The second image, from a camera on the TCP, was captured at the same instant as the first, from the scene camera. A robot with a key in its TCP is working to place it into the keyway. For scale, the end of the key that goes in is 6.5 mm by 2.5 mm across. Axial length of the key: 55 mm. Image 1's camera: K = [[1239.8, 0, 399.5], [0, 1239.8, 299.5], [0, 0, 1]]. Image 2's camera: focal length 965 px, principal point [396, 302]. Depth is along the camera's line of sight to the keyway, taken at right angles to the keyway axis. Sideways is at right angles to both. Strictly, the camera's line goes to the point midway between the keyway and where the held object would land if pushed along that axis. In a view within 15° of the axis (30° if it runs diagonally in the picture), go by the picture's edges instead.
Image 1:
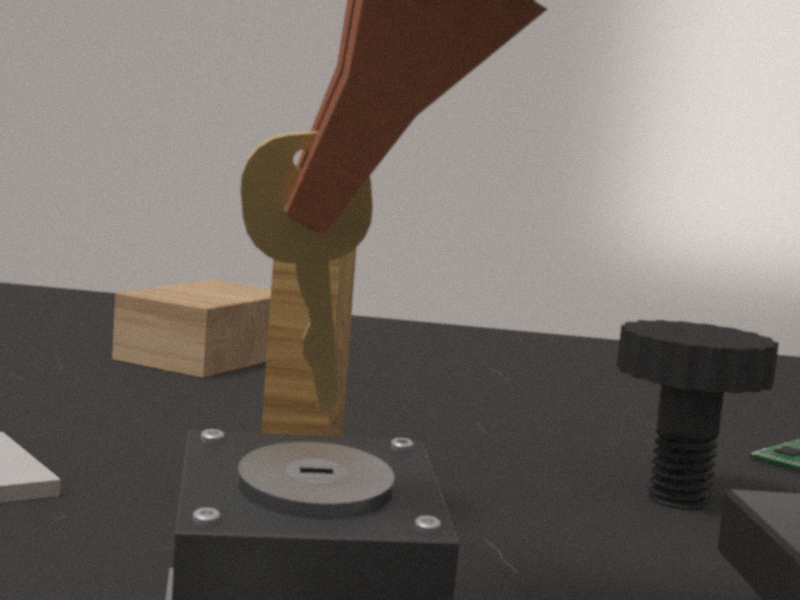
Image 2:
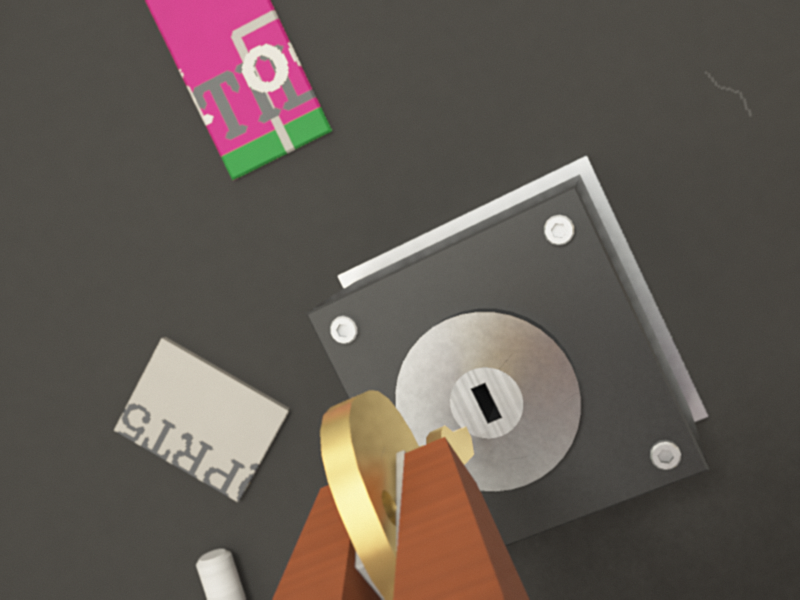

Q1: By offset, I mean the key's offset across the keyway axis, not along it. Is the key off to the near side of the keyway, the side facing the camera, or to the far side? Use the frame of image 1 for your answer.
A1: near
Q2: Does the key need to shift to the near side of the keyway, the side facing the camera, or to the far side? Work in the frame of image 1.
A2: far
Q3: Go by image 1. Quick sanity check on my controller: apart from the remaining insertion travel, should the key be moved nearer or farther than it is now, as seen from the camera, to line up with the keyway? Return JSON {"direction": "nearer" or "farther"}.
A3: {"direction": "farther"}
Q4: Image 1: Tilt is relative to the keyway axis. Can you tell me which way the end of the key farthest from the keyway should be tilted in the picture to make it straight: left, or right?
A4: Right
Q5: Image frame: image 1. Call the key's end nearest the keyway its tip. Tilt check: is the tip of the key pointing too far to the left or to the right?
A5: right
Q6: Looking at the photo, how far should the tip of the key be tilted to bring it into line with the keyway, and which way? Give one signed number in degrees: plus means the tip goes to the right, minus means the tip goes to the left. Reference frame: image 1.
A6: -9°
